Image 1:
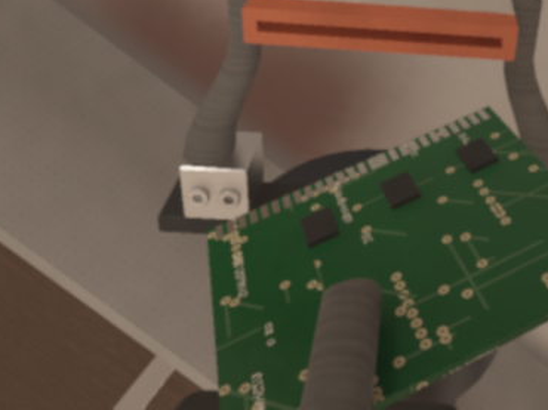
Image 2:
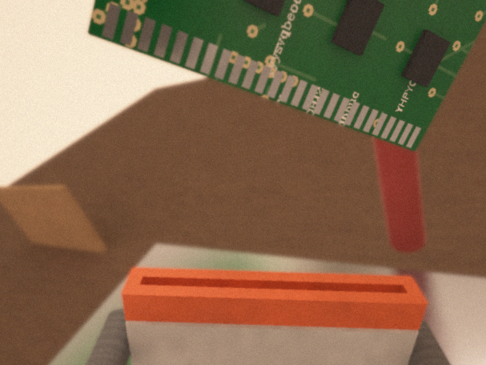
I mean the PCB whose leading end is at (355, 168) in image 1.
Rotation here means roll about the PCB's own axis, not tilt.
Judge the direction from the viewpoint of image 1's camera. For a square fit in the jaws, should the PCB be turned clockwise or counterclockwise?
clockwise

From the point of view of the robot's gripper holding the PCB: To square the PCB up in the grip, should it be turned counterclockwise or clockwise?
clockwise

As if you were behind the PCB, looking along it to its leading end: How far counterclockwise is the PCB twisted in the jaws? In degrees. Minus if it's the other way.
18

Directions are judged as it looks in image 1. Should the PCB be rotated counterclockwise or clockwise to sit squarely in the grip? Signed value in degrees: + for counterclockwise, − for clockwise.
-18
